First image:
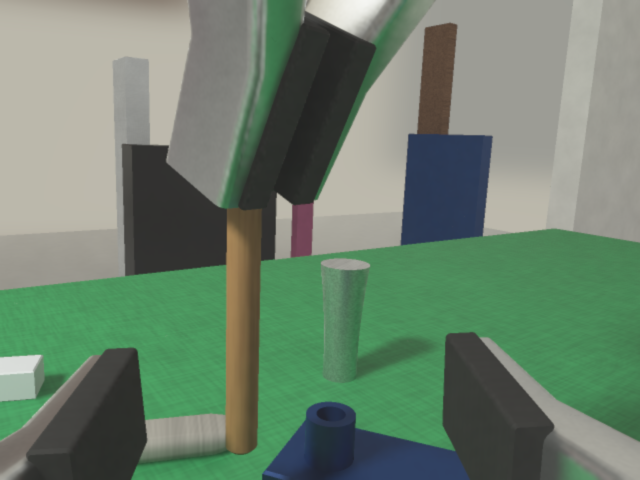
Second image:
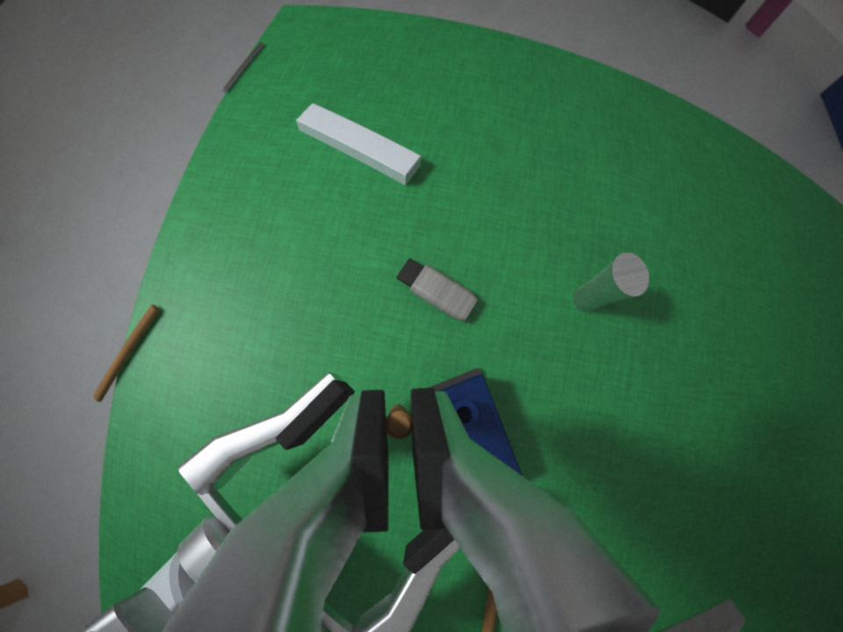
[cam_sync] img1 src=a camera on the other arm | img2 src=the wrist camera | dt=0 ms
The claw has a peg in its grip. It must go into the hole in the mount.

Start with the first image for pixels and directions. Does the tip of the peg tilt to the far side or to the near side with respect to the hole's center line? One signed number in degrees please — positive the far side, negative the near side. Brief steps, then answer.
Tip at (241, 448)
50 mm back along its center line: (244, 233)
If it were straight, that would be at (245, 233)
The difference has a component of 0.2 px to the far side
At about 0.95 px/mm, that's 0.2 / 0.95 = 0.2 mm
Its back end leans asin(0.2 / 50) = 0° that way
Answer: 0
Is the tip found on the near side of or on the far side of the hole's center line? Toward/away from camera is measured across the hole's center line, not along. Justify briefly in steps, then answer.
Tip at (241, 448), hole at (331, 413)
Gap along the axis ≈ 2.1 mm
Pushed straight in, it lands at (241, 456)
Its miss has a component of 44.2 px to the near side
Scale that way ≈ 2.18 px/mm
Offset = 44.2 / 2.18 = 20.3 mm
Answer: Near side
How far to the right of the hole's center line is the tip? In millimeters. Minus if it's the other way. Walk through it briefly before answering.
Tip at (241, 448), hole at (331, 413)
Gap along the axis ≈ 2.1 mm
Pushed straight in, it lands at (241, 456)
Its miss has a component of 87.7 px left
Scale that way ≈ 4.01 px/mm
Offset = 87.7 / 4.01 = 21.9 mm
Answer: -21.9
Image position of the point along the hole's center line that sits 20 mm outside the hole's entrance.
(334, 343)
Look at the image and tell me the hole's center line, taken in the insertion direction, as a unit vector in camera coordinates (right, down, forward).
[-0.04, 0.98, 0.18]
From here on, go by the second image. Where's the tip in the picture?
(398, 412)
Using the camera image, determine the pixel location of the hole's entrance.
(464, 414)
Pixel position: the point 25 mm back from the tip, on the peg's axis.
(398, 415)
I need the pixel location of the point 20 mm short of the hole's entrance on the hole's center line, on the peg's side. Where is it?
(472, 417)
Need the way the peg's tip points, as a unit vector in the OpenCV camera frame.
[-0.05, 0.20, 0.98]
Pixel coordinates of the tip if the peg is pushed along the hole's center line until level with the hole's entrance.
(398, 412)
